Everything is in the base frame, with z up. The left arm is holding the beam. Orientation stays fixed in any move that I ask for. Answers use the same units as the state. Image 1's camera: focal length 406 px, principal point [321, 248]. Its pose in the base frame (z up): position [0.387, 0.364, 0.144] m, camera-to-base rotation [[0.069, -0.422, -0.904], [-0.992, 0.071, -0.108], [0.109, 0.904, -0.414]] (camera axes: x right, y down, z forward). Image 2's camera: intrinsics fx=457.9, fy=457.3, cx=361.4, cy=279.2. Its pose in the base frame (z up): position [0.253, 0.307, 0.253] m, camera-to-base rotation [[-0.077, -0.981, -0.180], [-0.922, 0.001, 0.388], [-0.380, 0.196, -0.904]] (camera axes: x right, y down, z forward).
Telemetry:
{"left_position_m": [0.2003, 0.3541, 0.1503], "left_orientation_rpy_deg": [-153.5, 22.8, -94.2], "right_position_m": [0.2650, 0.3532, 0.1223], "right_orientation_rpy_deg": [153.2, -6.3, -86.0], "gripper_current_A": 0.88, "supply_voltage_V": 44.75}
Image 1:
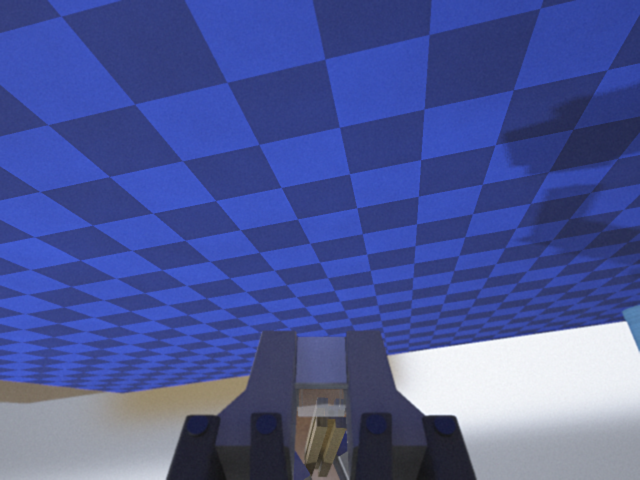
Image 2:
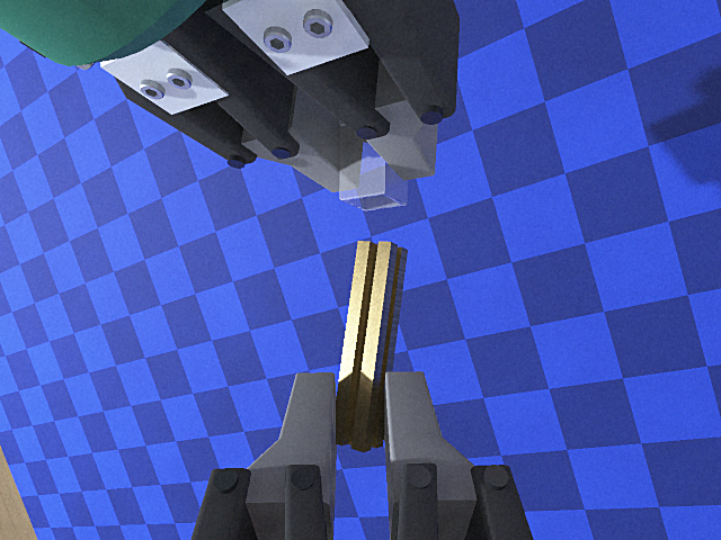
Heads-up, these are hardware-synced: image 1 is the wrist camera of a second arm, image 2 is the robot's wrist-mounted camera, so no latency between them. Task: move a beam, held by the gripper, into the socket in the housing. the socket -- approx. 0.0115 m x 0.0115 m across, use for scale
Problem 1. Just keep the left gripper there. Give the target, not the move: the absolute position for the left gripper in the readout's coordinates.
[0.2003, 0.3541, 0.1503]

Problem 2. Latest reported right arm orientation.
[153.2, -6.3, -86.0]
